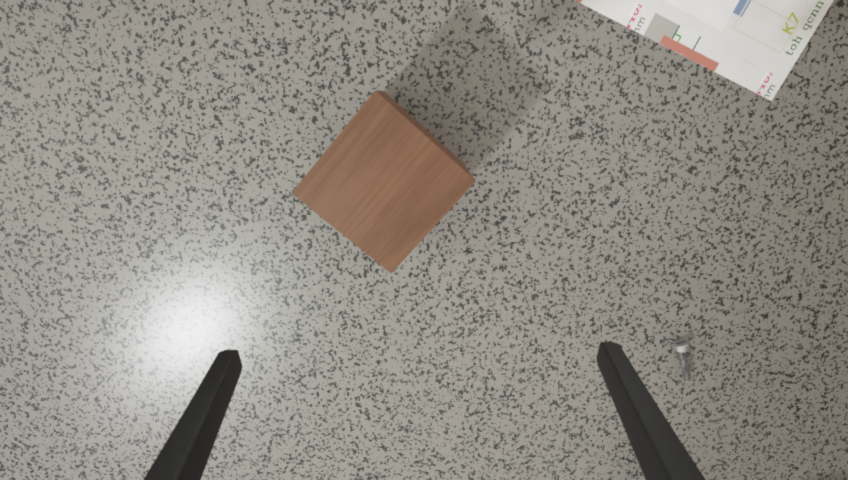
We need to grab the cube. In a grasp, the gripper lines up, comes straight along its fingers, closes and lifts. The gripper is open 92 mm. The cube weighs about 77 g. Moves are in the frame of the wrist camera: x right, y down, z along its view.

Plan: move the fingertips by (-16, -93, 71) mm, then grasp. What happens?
It slips out as the fingers close.

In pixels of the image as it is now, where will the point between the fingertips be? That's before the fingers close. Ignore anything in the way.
(382, 82)

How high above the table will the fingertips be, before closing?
29 mm

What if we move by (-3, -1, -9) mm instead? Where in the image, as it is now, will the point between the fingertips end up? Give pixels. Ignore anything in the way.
(407, 359)

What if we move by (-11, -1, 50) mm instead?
(390, 318)
